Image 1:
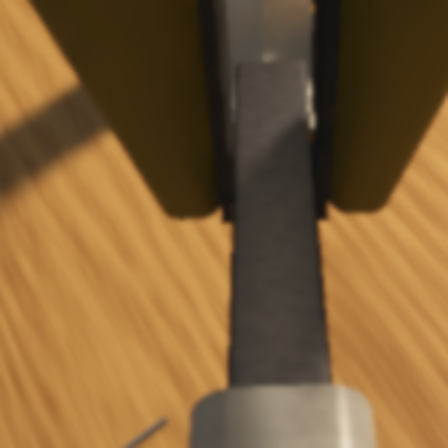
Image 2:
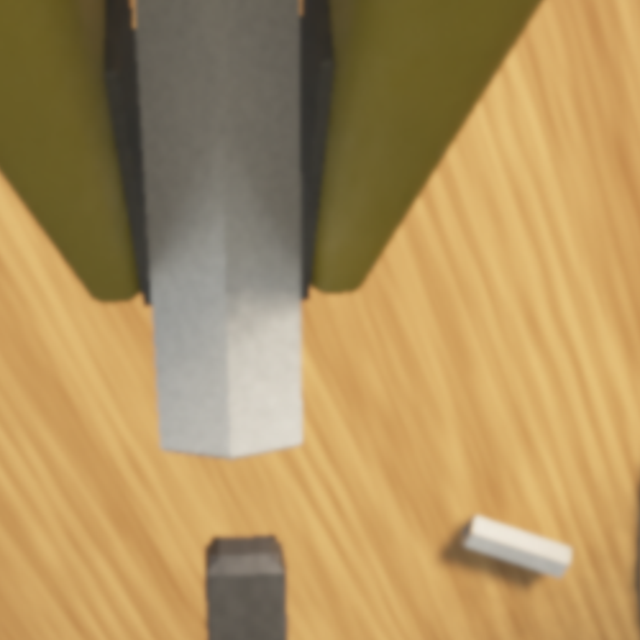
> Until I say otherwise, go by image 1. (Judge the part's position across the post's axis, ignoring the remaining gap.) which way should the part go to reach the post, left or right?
right
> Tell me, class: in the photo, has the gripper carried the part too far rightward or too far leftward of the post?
It has carried it too far leftward.
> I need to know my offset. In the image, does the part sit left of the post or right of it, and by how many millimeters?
Left of it, 0.7 mm
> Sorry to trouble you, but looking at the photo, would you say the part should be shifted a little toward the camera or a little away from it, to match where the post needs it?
toward
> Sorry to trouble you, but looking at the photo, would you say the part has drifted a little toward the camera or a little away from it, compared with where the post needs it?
away
